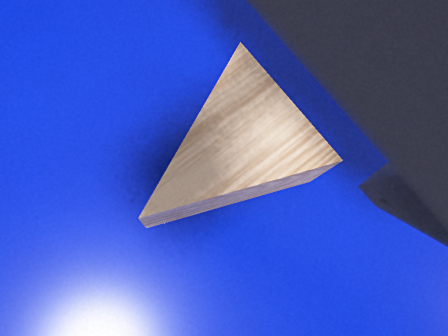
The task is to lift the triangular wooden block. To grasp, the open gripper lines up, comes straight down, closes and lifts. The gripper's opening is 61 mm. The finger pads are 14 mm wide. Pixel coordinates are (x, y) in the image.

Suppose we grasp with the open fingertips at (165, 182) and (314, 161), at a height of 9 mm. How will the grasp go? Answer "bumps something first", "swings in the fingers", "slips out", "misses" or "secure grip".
bumps something first
